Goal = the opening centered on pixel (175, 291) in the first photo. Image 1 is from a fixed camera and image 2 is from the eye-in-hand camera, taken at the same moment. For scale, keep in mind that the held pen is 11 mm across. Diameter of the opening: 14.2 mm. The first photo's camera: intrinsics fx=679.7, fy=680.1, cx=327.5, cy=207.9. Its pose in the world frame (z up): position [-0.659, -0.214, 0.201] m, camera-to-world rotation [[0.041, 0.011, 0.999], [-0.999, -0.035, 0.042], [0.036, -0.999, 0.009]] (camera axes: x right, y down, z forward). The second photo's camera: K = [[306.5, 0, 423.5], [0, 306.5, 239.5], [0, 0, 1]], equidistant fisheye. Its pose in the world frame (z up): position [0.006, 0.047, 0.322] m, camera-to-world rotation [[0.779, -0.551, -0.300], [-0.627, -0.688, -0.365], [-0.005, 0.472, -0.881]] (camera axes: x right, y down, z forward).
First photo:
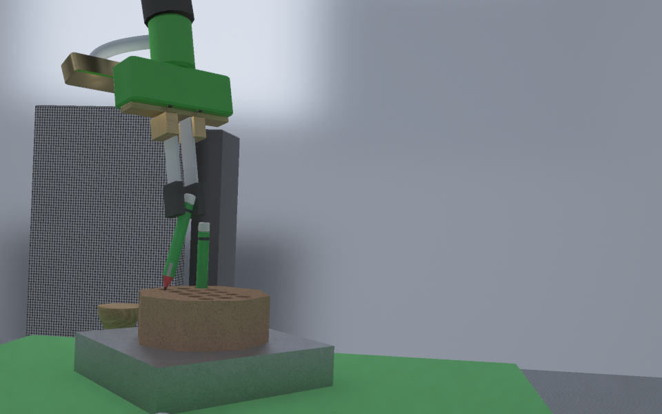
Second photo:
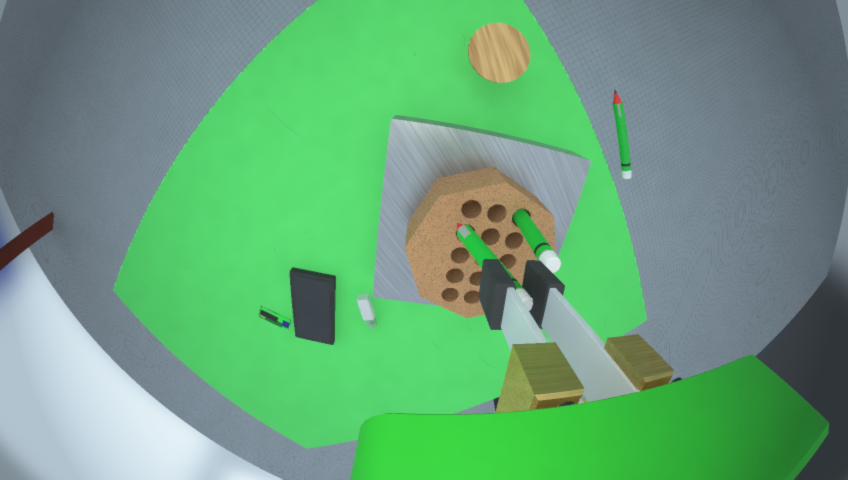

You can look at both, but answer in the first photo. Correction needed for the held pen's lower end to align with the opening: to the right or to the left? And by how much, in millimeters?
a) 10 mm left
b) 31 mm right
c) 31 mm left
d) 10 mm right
d

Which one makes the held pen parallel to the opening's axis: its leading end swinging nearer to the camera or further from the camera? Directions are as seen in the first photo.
further

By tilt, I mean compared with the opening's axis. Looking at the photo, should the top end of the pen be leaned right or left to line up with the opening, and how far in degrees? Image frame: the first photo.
Left, 12.7°

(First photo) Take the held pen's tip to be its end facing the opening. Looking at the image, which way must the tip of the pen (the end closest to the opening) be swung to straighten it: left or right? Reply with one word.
right

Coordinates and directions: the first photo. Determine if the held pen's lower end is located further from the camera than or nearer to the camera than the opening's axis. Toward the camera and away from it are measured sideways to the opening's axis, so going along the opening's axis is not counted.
further

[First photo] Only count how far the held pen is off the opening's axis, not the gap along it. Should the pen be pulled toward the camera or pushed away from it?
pulled
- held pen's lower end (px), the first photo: (164, 290)
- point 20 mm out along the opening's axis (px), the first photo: (176, 269)
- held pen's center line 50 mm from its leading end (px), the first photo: (178, 238)
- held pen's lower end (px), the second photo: (457, 223)
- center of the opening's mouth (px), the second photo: (465, 233)
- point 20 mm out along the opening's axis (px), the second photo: (469, 247)
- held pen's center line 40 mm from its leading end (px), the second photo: (480, 251)
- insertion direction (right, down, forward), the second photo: [0.01, -0.47, 0.88]
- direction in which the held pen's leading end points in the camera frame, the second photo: [-0.26, -0.47, 0.85]
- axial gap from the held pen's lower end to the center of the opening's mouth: 0 mm
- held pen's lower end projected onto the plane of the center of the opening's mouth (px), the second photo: (457, 223)
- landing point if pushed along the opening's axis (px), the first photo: (164, 291)
